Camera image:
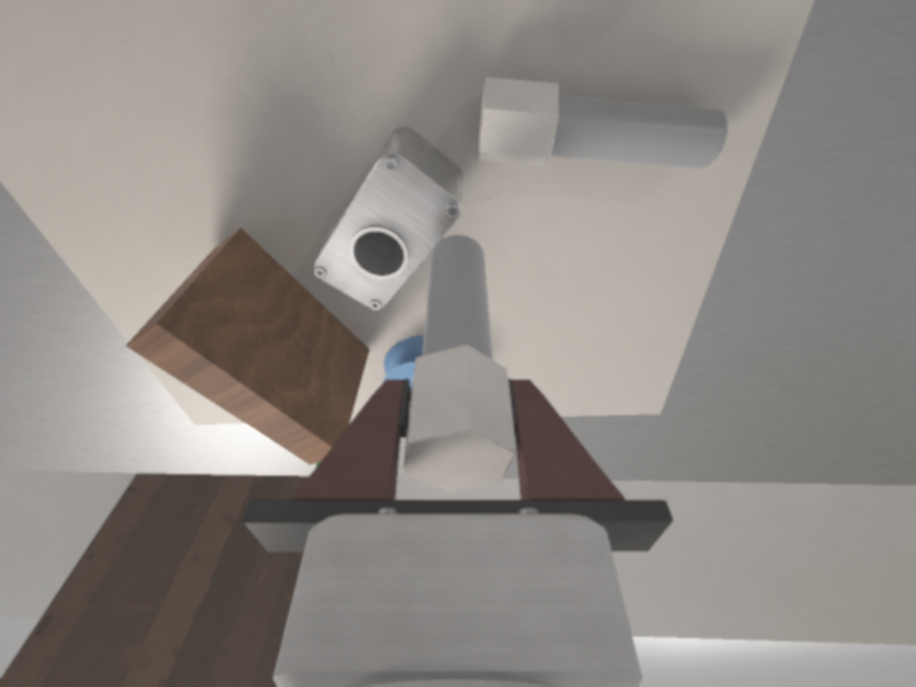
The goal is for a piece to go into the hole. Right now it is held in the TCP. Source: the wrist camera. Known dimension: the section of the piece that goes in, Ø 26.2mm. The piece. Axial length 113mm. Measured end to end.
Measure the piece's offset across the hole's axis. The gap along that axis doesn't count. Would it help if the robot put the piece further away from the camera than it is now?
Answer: Yes

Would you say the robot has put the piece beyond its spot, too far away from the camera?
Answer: No

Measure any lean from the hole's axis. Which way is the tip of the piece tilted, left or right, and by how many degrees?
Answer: Left, 2 degrees

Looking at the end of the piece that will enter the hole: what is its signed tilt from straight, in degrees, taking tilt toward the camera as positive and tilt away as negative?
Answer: 2°

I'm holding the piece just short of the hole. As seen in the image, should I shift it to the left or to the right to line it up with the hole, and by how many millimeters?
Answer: To the left, 38.7 mm

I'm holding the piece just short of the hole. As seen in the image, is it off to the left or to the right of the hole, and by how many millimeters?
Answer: To the right, 38.7 mm
